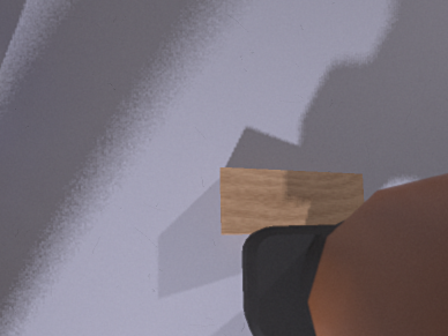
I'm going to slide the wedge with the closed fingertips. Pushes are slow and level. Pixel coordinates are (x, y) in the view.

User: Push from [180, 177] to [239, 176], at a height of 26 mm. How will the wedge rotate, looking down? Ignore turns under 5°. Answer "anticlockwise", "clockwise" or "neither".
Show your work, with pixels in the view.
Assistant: In the view, it goes mostly right.
The center of mass is at [274, 203]. Projected to the push's height, it's at [277, 200].
The push's line passes above the center of mass.
Pushing right, above the center of mass, turns it clockwise.
Answer: clockwise
